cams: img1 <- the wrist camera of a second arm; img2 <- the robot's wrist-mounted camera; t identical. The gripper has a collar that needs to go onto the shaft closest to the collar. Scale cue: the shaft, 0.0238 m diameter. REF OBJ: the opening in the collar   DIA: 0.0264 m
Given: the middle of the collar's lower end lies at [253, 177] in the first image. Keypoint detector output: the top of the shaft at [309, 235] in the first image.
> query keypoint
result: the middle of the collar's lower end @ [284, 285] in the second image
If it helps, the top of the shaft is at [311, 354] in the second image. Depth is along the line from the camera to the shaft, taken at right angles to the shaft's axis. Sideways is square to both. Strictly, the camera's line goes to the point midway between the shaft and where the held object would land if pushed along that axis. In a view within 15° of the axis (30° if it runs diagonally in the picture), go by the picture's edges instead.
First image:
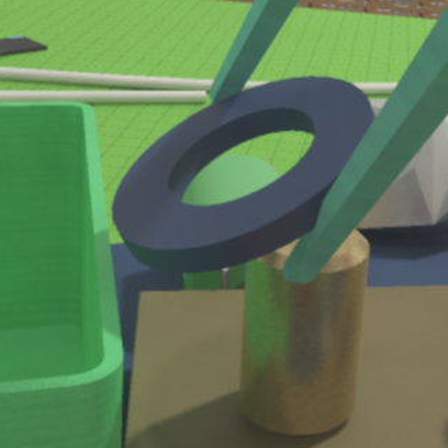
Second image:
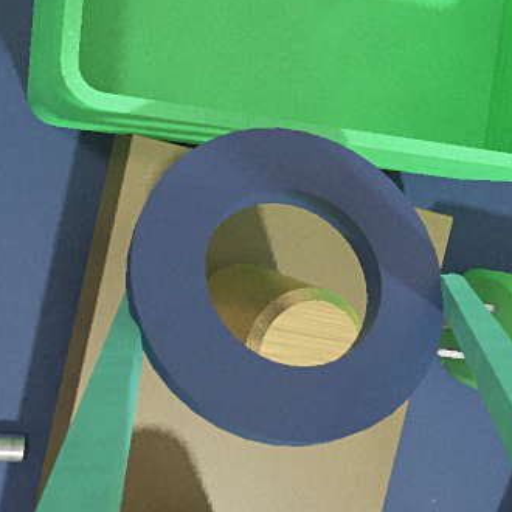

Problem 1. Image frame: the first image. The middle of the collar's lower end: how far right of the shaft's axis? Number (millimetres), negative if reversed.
-11

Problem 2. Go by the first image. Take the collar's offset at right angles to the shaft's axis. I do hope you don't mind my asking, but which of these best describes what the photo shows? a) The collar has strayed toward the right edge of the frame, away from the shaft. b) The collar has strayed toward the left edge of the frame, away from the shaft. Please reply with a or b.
b
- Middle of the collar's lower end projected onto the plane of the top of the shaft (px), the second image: [241, 268]
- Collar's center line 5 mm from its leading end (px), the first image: [241, 154]

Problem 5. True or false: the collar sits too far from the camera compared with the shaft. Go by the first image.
False
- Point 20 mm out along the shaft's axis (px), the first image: [315, 138]

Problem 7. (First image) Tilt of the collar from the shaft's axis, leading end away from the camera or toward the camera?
Away

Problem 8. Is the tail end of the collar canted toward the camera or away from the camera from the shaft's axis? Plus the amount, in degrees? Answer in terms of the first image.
12° toward
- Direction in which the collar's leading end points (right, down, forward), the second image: [-0.28, 0.33, 0.90]
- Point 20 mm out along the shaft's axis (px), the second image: [365, 385]
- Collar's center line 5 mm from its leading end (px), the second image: [295, 274]

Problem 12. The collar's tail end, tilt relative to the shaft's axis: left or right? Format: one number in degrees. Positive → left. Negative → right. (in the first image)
25

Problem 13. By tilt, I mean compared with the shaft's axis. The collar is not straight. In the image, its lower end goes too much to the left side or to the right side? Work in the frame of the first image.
right
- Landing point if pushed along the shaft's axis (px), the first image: [247, 277]
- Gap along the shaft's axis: 19 mm
